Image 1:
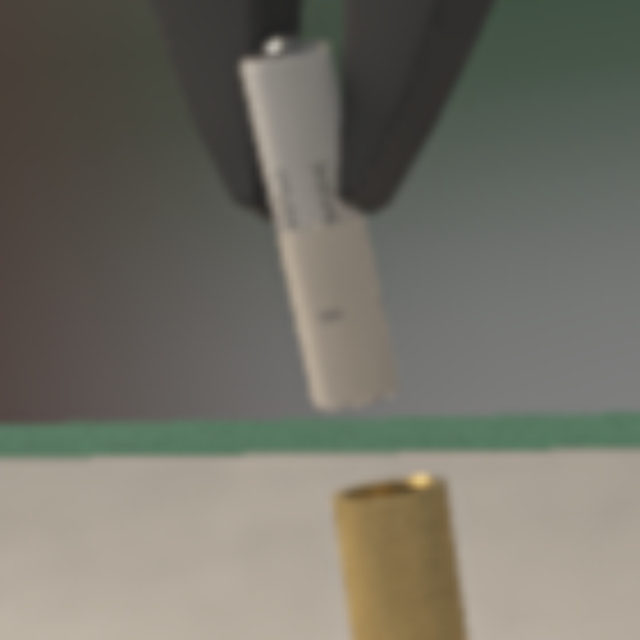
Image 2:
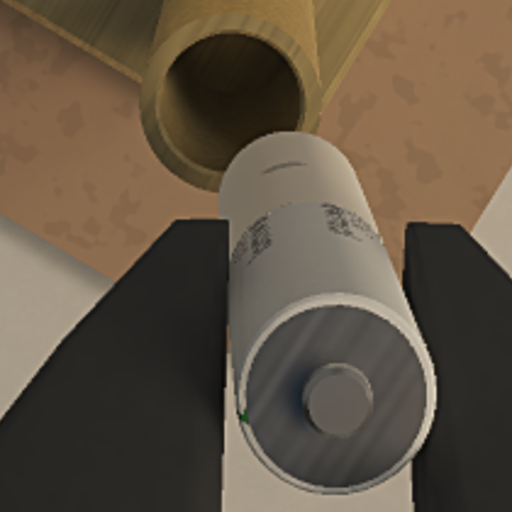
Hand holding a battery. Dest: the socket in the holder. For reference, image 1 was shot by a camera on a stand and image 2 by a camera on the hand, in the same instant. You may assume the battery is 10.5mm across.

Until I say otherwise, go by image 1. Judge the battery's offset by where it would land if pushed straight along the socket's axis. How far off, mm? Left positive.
2.2 mm

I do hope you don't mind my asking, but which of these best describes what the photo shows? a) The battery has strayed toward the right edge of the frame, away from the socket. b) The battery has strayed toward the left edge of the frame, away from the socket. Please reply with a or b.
b

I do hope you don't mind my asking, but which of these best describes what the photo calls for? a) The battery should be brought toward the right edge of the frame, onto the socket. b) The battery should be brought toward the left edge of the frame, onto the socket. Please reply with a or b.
a

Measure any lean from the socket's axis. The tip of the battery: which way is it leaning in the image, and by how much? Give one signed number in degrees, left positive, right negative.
-4°

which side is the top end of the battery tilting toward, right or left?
left

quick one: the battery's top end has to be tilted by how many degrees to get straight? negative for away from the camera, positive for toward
-2°

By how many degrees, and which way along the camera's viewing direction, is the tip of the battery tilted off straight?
2° away from the camera

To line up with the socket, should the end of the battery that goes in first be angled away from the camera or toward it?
toward

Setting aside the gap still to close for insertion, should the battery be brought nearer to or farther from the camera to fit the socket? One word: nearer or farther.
nearer

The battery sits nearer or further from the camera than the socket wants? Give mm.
Further, 6.1 mm.

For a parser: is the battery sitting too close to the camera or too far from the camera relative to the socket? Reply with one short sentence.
It is too far from the camera.
